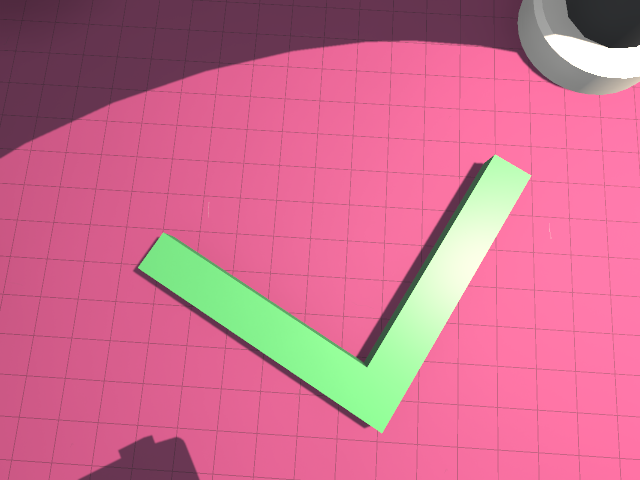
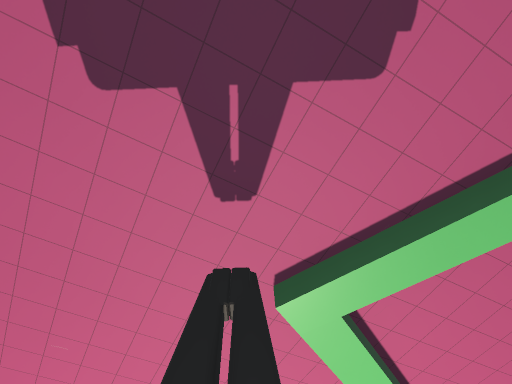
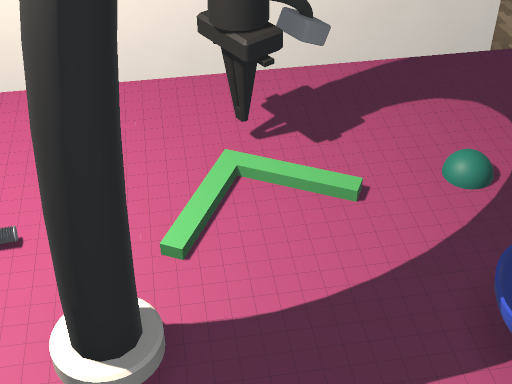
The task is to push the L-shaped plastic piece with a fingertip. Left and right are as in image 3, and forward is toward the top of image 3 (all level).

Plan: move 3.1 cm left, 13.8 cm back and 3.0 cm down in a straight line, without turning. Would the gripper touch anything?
Yes
